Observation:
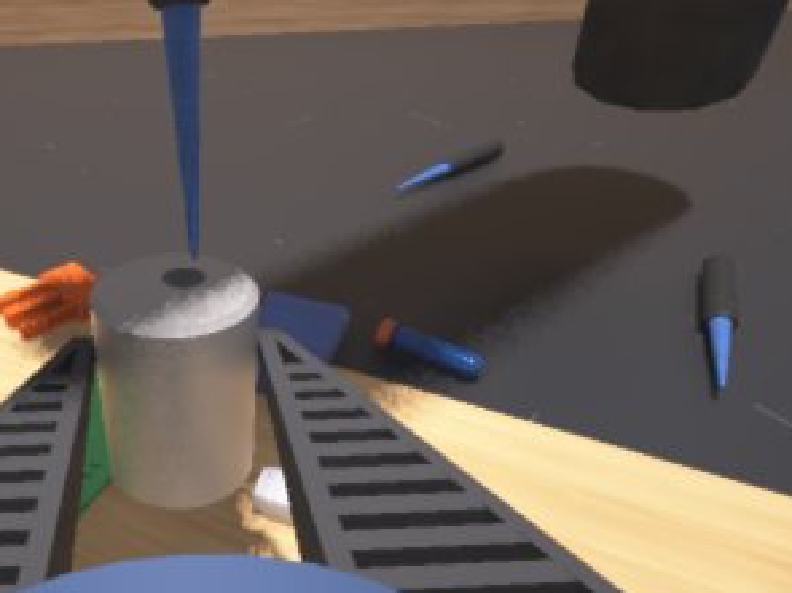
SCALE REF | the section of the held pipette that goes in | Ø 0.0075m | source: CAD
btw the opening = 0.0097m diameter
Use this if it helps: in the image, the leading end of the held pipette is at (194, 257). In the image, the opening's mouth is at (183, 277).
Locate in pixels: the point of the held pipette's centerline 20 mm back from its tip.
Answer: (188, 158)
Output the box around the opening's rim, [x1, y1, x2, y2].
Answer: [161, 267, 205, 288]
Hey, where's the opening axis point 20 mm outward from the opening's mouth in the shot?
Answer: (180, 187)
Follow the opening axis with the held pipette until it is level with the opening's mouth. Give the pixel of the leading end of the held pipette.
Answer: (194, 280)
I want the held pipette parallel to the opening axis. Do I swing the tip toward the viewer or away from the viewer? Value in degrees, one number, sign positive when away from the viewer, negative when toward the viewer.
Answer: 12
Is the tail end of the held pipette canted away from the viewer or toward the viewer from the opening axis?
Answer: Away
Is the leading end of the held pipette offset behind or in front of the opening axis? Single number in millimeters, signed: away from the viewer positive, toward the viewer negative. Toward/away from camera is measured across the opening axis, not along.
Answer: -1.6
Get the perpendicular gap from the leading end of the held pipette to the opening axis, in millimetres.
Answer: 2.9
